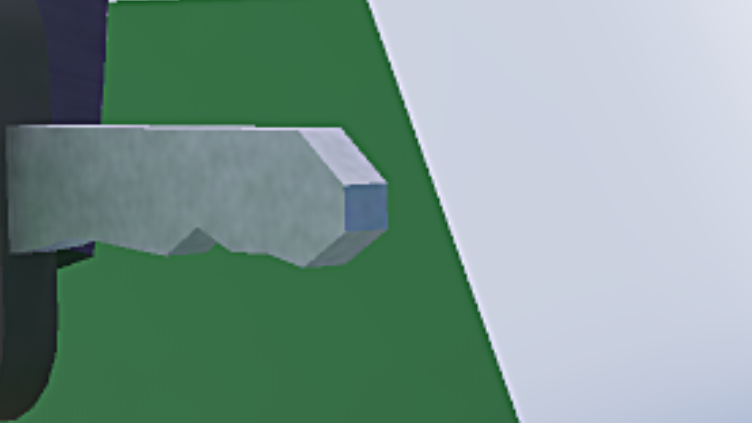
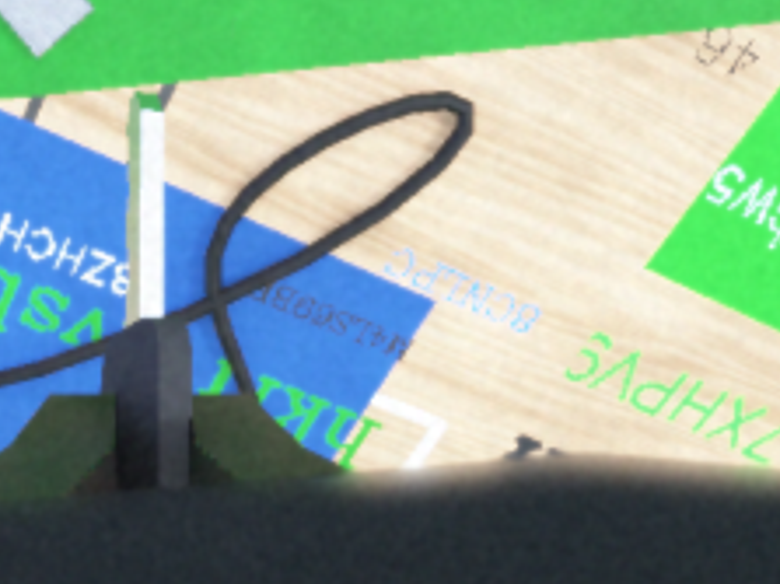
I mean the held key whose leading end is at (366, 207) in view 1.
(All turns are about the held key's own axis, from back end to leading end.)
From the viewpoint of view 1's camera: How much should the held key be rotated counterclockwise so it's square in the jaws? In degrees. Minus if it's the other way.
-15

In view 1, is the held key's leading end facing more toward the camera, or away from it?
Toward

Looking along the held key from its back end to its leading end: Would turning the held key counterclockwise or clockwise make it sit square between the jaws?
Counterclockwise

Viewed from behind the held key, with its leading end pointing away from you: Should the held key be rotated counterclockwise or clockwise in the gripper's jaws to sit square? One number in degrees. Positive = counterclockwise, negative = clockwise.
15
